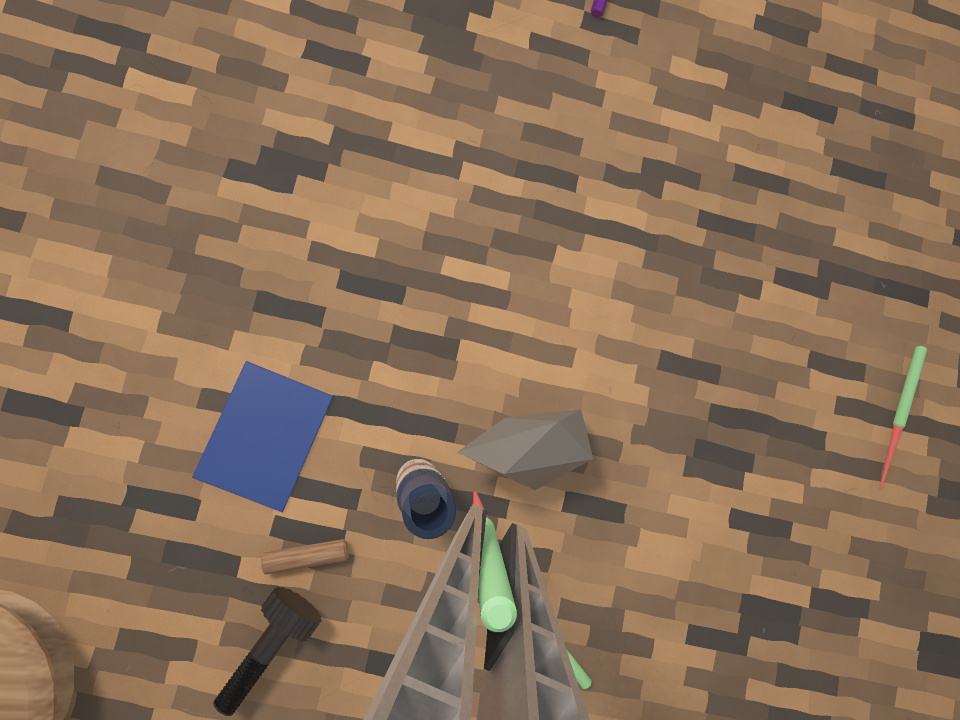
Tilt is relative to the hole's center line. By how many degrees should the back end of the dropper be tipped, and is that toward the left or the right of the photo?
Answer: 4°, toward the right.
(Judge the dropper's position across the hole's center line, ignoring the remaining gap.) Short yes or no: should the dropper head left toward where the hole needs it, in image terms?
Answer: Yes
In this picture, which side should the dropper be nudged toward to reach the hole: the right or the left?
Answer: It should be nudged toward the left.
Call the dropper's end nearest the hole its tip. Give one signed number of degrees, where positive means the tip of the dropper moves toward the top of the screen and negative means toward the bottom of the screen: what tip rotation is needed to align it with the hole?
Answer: -7
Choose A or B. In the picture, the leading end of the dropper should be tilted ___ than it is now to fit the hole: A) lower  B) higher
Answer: A
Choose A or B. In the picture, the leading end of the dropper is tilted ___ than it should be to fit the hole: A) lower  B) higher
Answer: B
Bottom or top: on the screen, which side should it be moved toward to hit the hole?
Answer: bottom
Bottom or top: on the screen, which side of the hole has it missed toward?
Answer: top
